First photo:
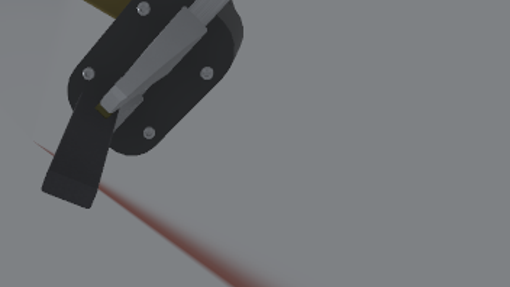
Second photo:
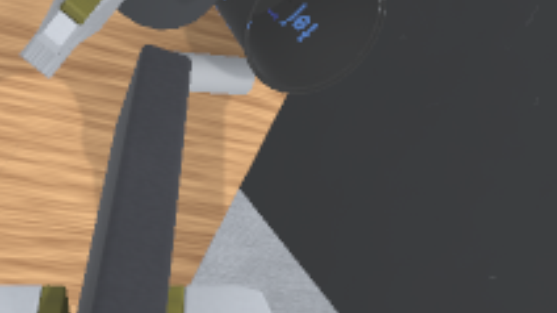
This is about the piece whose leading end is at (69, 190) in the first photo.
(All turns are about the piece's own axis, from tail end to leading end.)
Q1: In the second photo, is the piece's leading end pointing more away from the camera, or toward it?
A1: Away

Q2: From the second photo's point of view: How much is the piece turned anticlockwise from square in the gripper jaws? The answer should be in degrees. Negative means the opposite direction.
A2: -19
